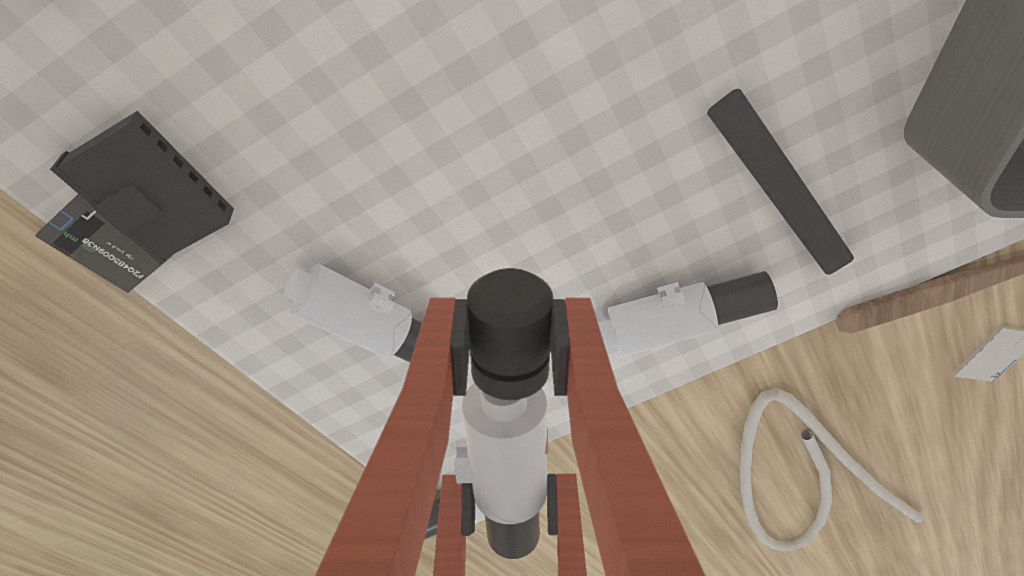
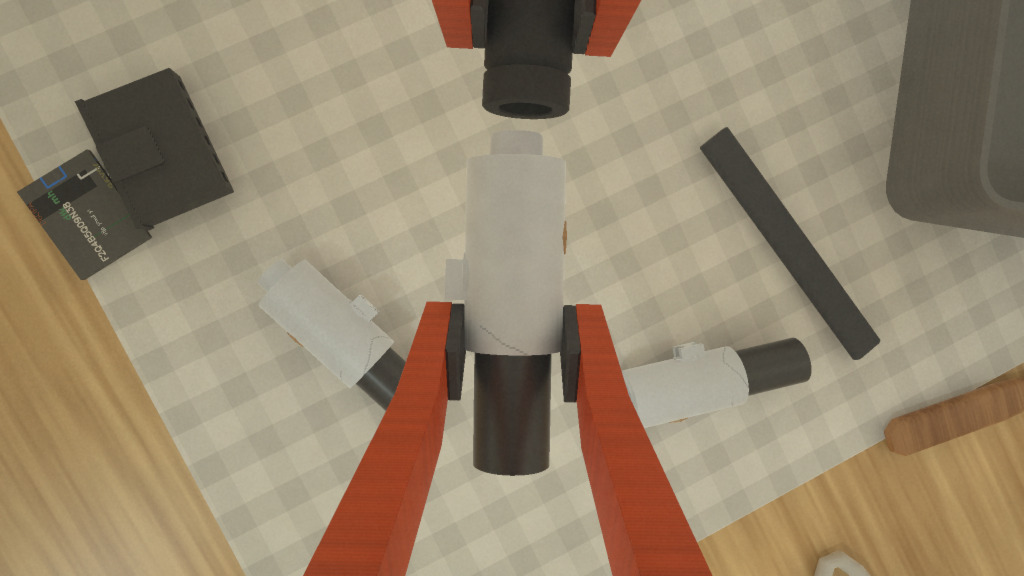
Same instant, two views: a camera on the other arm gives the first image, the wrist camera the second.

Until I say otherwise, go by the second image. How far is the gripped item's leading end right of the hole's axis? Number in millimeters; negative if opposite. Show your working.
Leading end at [516, 135], hole at [525, 109]
Gap along the axis ≈ 5.2 mm
Pushed straight in, it lands at [518, 108]
Its miss has a component of 7.6 px left
Scale that way ≈ 5.09 px/mm
Offset = 7.6 / 5.09 = 1.5 mm
=> -1.5

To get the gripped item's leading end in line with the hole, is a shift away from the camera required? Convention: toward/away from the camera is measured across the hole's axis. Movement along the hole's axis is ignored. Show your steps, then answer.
The second image: leading end at [516, 135], hole at [525, 109]
The first image: leading end at [503, 388], hole at [510, 370]
Let g be the gap along the axis, d the offset away from the second image's camera, and s the offset to the right in the second image
s ≈ -1.5 mm
In the second image it looks 4.9 mm out along the axis: 0.97 g + 0.23 d = 4.9
In the first image it looks 4.0 mm out along the axis: 0.66 g - 0.75 d + 0.01 s = 4.0
Solving: g = 5.2 mm, d = -0.8 mm
=> Yes

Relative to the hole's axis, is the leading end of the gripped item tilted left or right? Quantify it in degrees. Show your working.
Leading end at [516, 135]
50 mm back along its center line: [512, 388]
If it were straight, that would be at [503, 388]
The difference has a component of 9.4 px right
At about 5.02 px/mm, that's 9.4 / 5.02 = 1.9 mm
Its back end leans asin(1.9 / 50) = 2° that way, so its leading end points left
=> Left, 2°

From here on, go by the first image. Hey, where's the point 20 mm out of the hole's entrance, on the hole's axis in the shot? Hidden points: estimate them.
[510, 425]

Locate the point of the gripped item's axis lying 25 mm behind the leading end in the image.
[507, 453]

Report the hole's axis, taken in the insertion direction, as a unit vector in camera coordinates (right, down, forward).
[0.00, -0.74, -0.67]

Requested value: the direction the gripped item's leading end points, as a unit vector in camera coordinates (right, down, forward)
[-0.04, -0.74, -0.67]

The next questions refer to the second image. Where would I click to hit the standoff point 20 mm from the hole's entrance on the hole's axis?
[520, 211]

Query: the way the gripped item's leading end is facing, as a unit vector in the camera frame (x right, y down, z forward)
[0.02, -1.00, -0.04]

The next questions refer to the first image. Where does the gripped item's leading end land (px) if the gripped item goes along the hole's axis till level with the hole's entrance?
[503, 373]
